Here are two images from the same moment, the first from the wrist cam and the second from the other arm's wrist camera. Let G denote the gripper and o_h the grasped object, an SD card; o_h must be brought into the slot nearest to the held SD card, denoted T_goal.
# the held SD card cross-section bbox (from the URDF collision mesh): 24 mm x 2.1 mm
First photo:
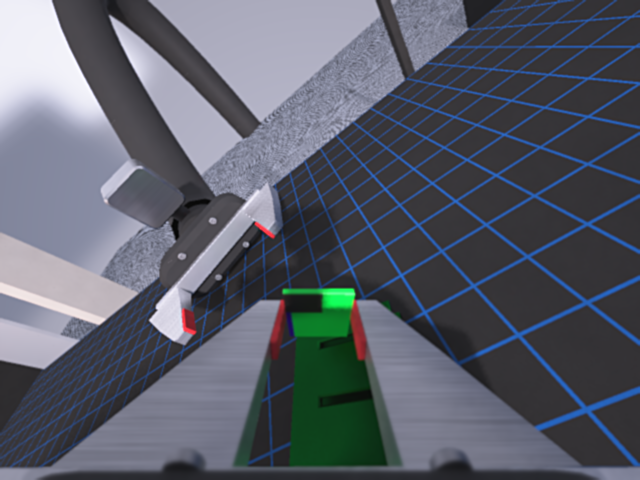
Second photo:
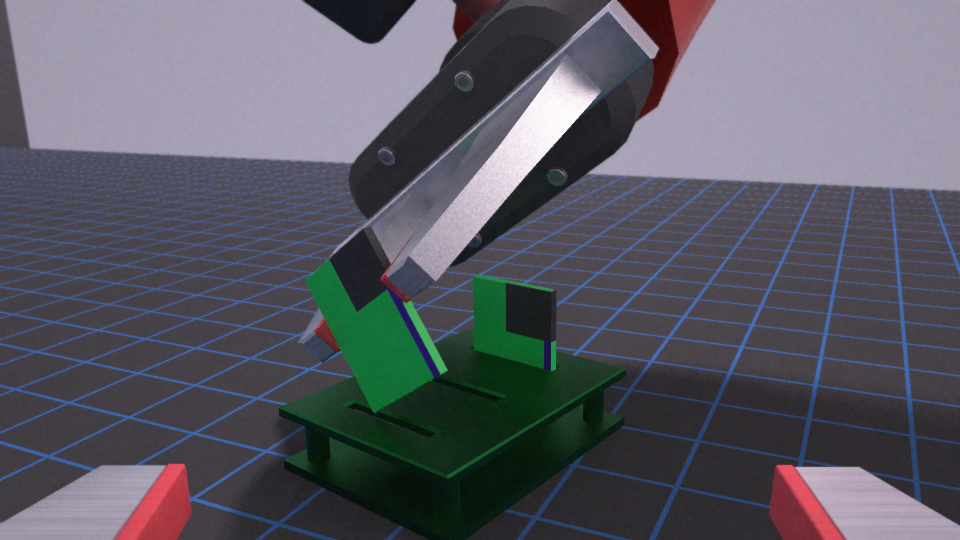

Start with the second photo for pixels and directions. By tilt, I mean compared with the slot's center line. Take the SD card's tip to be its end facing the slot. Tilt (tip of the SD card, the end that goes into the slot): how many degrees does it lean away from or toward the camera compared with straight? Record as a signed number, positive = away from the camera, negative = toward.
-25°
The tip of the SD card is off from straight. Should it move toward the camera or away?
away
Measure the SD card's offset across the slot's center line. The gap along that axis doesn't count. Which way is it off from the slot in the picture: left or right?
Right
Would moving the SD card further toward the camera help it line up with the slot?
No
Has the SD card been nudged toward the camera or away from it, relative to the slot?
Toward it
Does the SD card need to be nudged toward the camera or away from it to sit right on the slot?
Away from it
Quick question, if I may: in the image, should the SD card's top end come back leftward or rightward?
It should come back 25° rightward.
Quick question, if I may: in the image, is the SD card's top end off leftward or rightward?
It is off 25° leftward.
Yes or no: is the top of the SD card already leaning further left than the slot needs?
yes
